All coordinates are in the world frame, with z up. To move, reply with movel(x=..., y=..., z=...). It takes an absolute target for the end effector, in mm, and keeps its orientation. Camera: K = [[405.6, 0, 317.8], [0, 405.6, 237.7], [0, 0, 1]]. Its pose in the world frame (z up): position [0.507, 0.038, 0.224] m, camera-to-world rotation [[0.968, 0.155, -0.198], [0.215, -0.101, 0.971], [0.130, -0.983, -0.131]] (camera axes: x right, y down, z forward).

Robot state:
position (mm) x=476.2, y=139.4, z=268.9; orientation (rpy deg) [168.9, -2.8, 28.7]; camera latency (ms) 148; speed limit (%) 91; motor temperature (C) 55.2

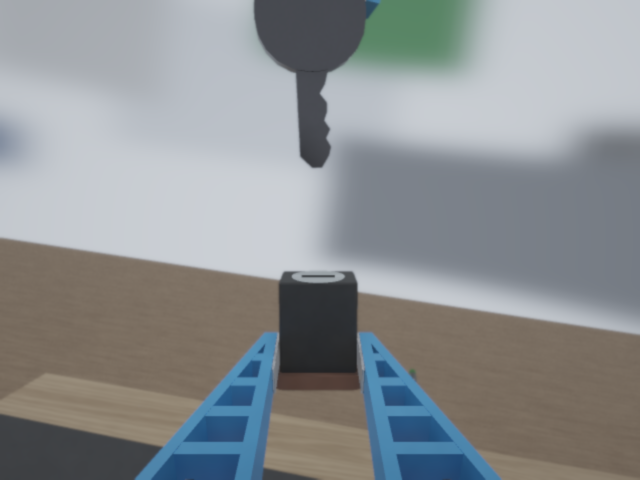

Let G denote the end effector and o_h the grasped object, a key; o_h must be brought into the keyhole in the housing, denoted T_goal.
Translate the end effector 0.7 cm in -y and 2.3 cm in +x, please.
movel(x=499.2, y=132.4, z=268.9)

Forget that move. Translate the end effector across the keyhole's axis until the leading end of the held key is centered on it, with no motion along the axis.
movel(x=476.1, y=141.7, z=269.0)
